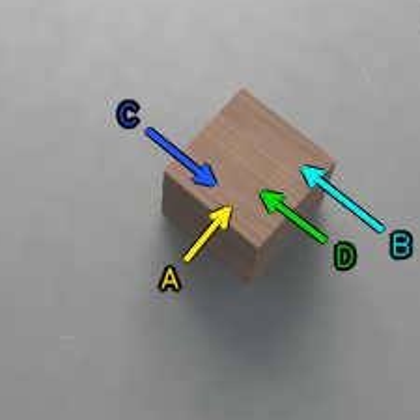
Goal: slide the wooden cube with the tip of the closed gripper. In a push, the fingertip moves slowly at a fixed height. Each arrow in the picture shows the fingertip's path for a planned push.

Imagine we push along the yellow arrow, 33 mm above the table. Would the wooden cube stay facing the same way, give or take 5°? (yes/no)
yes
